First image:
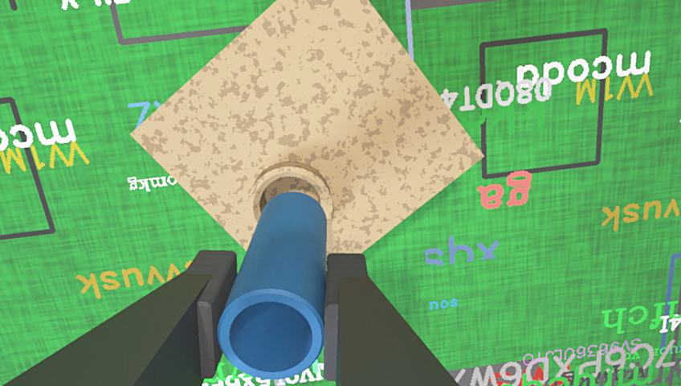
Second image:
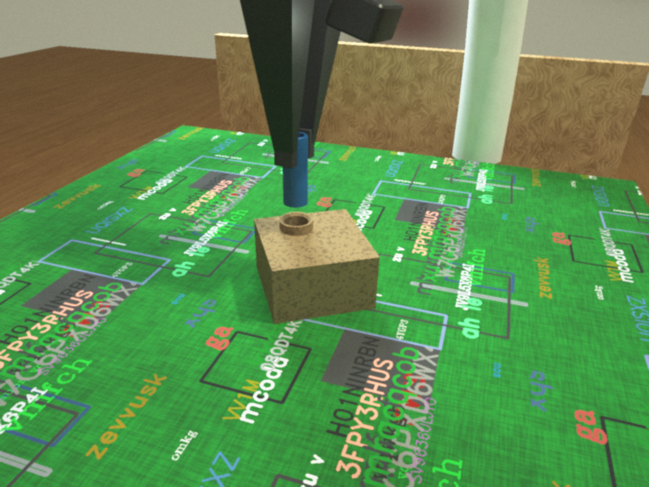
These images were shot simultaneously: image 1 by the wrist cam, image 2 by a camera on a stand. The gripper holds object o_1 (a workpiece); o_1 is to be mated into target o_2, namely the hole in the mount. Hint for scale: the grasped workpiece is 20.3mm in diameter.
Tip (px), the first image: (293, 223)
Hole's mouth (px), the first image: (290, 207)
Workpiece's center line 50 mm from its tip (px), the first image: (275, 317)
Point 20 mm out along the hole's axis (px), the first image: (287, 229)
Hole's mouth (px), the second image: (296, 219)
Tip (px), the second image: (295, 202)
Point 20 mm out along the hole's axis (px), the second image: (296, 197)
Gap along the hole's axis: 16 mm
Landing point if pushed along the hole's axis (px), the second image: (295, 220)
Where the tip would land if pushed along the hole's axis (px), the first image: (294, 206)
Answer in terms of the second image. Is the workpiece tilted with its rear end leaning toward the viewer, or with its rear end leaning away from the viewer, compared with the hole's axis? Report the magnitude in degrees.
Away, 3°
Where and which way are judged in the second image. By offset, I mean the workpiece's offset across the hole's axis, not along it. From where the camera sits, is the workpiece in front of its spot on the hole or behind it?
in front
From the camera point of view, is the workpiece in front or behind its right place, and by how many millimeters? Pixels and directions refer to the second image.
In front, 2 mm
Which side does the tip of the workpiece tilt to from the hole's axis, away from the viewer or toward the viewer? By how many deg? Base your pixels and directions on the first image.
Toward, 2°
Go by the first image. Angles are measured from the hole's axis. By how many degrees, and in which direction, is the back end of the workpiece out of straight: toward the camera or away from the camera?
2°, away from the camera
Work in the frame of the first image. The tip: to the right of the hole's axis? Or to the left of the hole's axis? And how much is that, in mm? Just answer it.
Right, 2 mm
